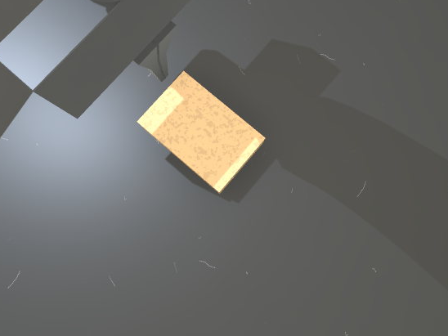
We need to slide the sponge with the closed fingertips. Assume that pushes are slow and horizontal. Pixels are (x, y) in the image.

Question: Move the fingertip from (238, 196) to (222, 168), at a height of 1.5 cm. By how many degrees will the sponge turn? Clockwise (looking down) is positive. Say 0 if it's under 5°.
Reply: 0

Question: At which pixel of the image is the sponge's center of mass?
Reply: (202, 133)
